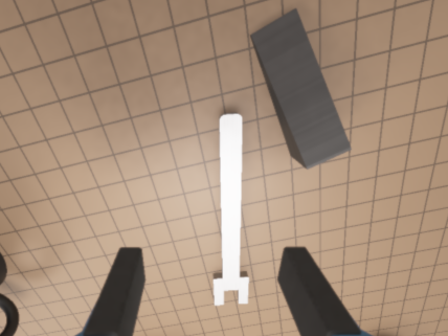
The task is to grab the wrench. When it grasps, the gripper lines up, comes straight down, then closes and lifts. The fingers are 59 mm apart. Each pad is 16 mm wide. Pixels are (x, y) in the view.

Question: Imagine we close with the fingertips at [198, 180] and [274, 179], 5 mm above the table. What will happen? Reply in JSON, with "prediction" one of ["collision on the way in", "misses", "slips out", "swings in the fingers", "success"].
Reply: {"prediction": "success"}
